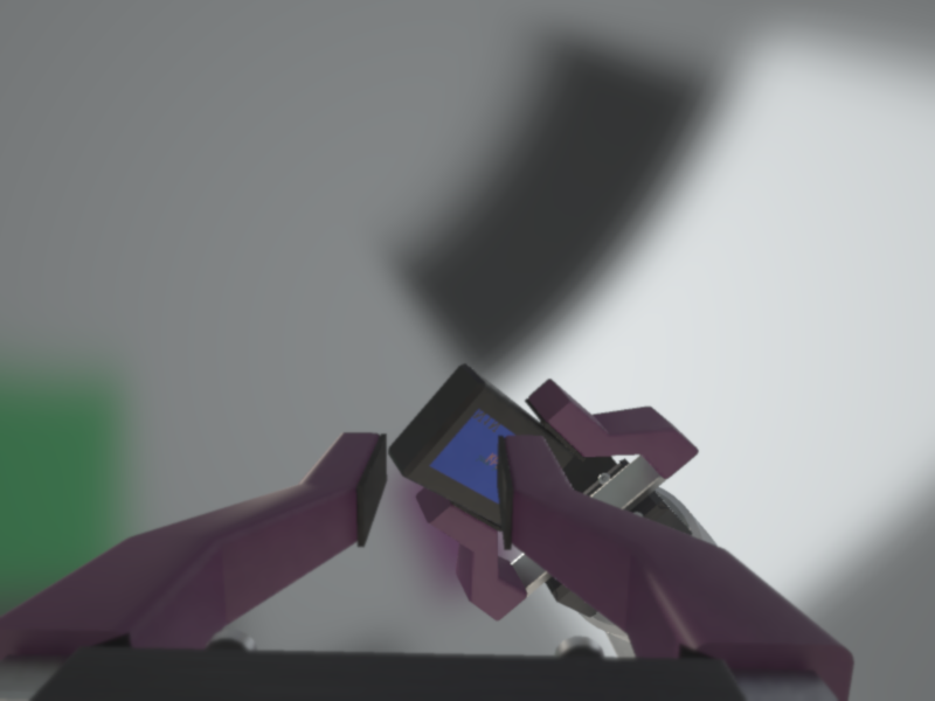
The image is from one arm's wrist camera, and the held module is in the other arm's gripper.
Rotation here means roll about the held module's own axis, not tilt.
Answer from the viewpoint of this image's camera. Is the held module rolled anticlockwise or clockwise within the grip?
anticlockwise
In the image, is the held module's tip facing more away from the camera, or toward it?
toward
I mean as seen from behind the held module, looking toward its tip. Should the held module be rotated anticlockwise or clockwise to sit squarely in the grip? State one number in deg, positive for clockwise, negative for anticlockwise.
-7
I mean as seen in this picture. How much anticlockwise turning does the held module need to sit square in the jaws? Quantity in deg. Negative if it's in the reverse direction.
-7
